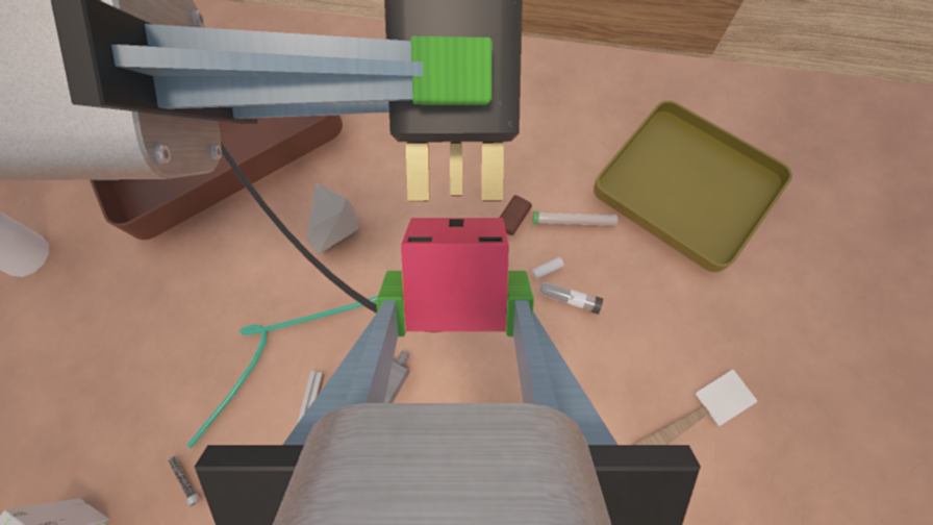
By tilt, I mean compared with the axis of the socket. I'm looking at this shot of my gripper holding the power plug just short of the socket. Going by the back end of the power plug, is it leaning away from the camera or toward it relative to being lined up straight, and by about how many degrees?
Away from the camera, 8°
